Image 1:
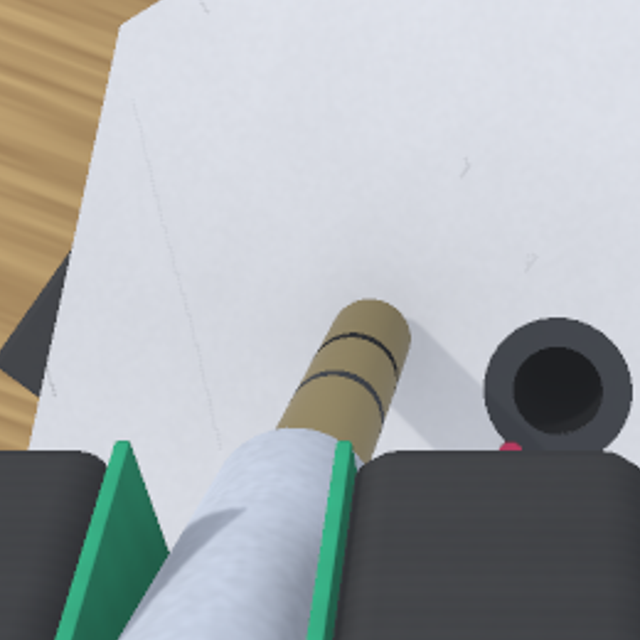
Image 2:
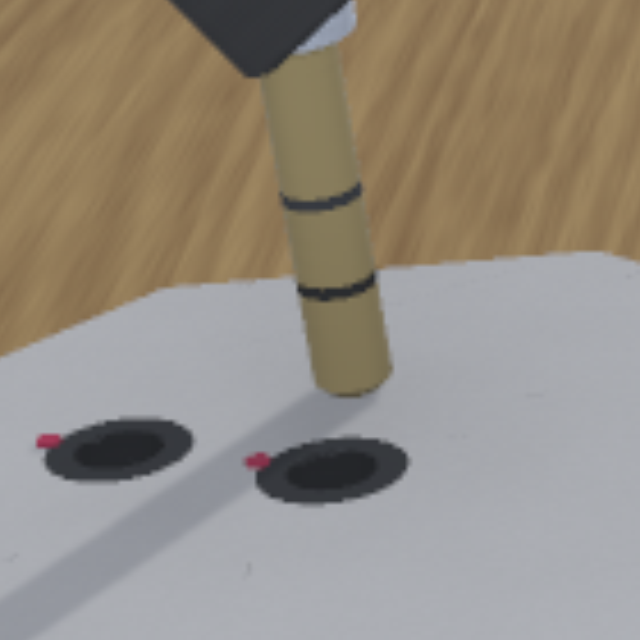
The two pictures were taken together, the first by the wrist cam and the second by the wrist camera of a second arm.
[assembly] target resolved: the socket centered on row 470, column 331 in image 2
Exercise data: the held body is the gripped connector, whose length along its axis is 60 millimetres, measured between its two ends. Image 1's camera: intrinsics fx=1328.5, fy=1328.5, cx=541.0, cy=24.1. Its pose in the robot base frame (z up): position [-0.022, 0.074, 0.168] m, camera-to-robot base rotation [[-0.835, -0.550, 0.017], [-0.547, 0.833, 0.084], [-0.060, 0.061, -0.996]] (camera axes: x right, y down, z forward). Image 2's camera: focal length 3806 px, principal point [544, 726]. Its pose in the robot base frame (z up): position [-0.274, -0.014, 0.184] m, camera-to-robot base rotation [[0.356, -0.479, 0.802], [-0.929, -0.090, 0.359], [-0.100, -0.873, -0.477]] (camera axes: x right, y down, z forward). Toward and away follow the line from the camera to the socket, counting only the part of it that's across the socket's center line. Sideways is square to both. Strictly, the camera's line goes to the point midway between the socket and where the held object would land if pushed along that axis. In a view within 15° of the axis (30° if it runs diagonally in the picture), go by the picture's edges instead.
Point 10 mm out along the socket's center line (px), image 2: [315, 349]
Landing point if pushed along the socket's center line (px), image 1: [372, 333]
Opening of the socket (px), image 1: [557, 390]
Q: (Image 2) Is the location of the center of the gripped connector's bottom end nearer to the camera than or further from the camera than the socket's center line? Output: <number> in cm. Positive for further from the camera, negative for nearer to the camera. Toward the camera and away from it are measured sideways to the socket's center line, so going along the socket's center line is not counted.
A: 1.51
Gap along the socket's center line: 0.03 cm
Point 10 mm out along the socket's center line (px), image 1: [551, 437]
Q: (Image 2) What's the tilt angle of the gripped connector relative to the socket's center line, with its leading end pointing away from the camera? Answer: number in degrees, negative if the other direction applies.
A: 2.6
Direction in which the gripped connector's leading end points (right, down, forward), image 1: [0.02, -0.10, 0.99]
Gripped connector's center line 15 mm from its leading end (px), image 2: [324, 212]
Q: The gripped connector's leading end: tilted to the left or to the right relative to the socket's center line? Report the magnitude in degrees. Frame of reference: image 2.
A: 2.0° right
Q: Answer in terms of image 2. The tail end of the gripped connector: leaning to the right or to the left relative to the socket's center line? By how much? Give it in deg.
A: 2.0° left
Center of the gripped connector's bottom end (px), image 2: [355, 385]
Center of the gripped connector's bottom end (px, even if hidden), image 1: [372, 334]
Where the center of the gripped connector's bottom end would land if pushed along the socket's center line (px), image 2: [355, 388]
